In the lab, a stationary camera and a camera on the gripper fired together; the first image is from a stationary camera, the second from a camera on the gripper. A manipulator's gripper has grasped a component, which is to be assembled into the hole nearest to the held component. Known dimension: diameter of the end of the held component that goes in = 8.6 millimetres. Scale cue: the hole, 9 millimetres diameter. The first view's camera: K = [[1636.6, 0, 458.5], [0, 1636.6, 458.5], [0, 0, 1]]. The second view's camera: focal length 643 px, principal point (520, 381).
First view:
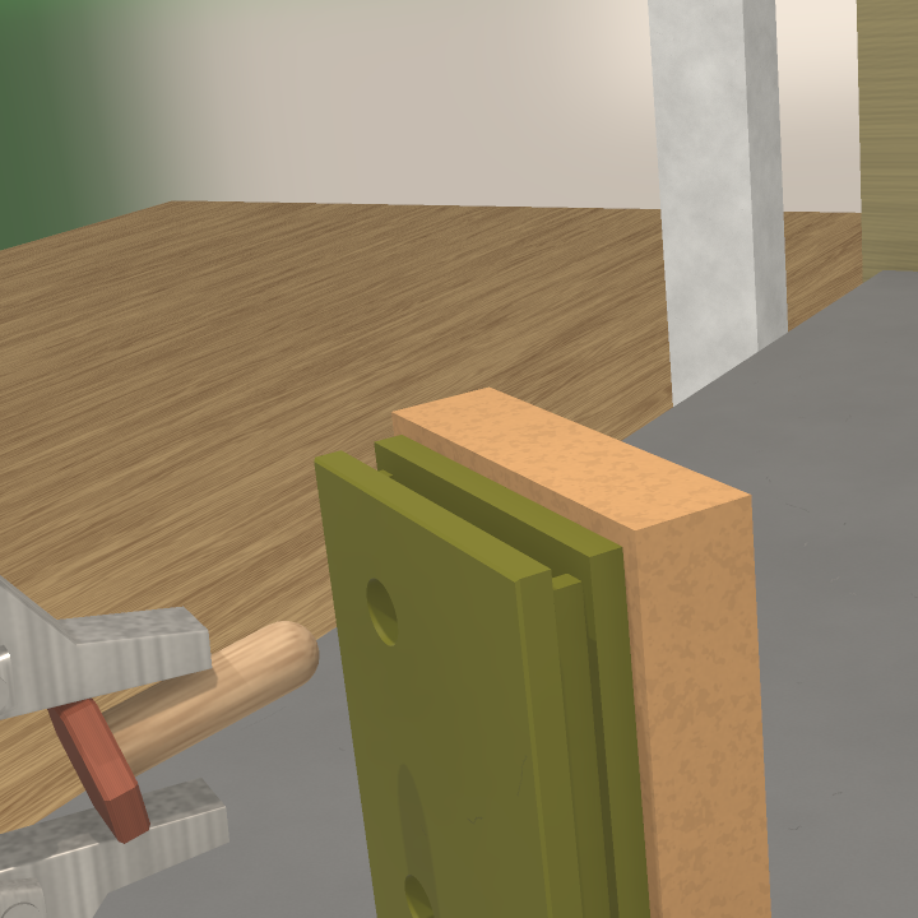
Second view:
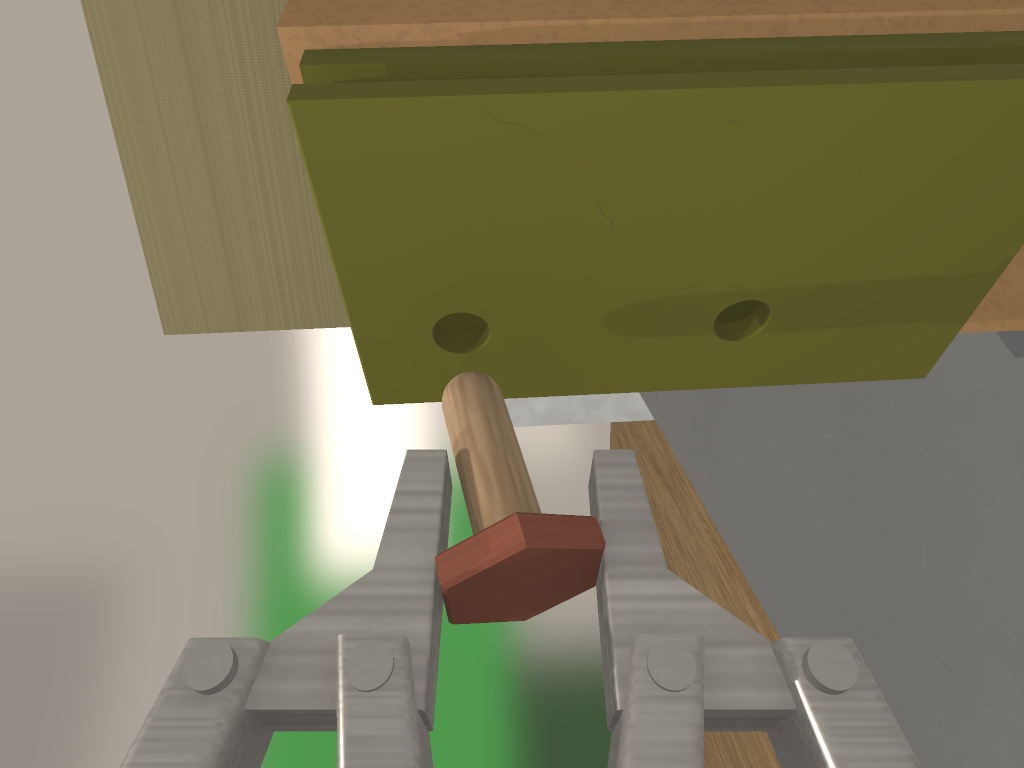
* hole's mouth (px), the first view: (382, 612)
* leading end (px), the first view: (314, 639)
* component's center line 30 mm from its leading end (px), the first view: (94, 757)
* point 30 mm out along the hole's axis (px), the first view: (157, 681)
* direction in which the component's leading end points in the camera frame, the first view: [0.83, -0.42, 0.35]
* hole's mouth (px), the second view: (461, 333)
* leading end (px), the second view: (466, 380)
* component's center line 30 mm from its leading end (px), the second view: (521, 571)
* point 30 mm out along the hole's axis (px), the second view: (462, 506)
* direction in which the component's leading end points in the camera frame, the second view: [-0.26, -0.73, 0.63]
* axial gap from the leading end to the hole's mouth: 1.0 cm
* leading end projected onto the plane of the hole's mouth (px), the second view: (465, 331)
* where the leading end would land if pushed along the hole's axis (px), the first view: (384, 618)

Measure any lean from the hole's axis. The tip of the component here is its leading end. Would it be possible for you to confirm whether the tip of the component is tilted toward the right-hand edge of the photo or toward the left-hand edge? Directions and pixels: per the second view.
It is tilted toward the left-hand edge.

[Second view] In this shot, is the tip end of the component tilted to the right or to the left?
It's tilted to the left.

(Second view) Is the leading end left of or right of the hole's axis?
right

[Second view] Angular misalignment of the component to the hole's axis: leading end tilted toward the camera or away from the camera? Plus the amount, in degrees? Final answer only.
away, 1°

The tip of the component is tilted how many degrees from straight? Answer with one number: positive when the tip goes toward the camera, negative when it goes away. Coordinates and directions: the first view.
+5°
